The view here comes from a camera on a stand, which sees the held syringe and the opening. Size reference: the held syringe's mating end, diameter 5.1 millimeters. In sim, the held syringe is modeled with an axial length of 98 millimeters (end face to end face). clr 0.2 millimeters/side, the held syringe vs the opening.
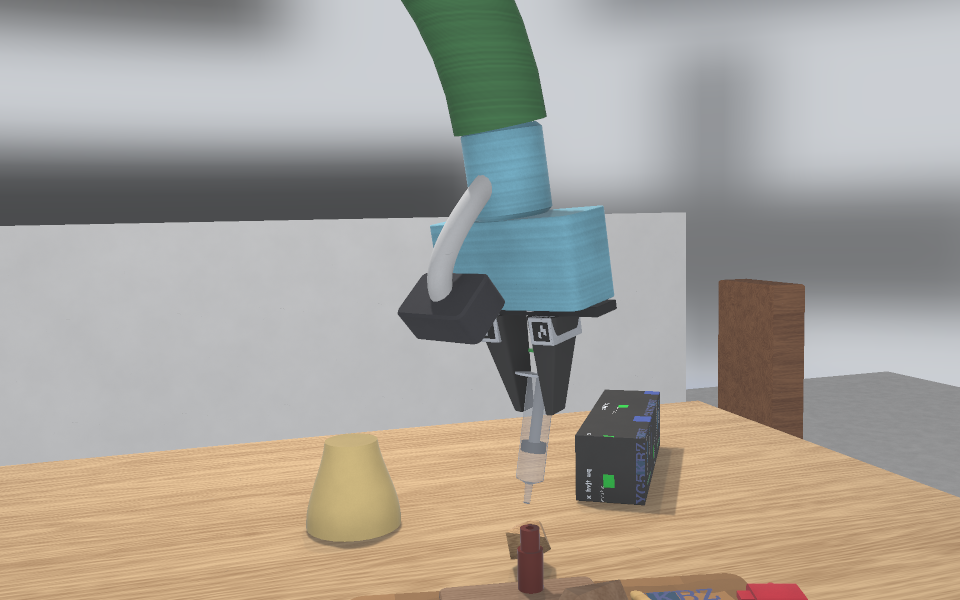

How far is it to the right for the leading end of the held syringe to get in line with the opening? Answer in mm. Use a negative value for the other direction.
1.7
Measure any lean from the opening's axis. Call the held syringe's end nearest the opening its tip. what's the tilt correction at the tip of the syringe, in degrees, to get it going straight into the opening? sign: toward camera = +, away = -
-5°
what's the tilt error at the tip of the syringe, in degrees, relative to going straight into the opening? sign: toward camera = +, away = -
+5°
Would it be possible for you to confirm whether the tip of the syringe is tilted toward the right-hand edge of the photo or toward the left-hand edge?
It is tilted toward the left-hand edge.
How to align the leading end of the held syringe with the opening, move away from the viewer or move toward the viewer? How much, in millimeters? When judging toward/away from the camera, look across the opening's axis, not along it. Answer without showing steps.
Toward, 12.4 mm
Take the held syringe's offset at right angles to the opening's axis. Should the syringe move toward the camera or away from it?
toward
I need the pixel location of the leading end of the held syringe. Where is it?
[526, 502]
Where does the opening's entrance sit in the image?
[529, 527]
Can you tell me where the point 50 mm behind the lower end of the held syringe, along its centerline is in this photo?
[536, 425]
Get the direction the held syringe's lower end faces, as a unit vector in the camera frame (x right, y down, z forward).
[-0.12, 0.99, 0.01]
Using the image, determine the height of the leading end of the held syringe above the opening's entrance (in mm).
11.7 mm
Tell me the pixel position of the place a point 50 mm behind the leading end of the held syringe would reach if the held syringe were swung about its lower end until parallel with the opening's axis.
[525, 426]
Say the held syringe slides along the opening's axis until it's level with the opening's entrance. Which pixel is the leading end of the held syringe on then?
[527, 520]
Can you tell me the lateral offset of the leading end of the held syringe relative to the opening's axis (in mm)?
12.6 mm
